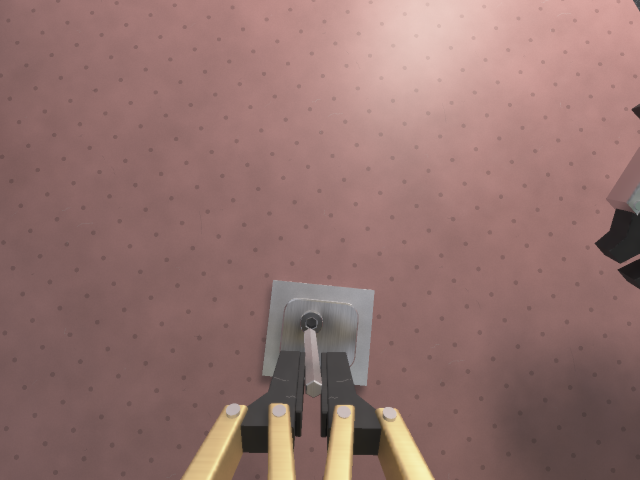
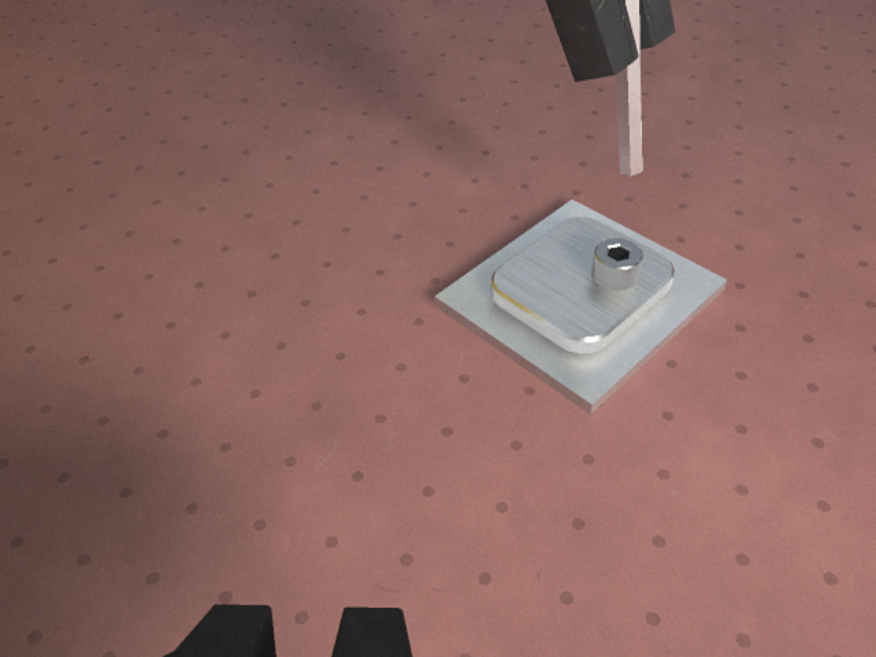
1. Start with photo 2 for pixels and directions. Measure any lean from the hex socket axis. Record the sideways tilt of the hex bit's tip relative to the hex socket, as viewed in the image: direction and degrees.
Right, 10°

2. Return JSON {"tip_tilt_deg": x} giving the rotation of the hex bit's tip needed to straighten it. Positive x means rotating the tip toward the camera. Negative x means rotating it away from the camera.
{"tip_tilt_deg": -2}

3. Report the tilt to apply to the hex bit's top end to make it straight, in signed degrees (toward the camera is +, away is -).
+2°
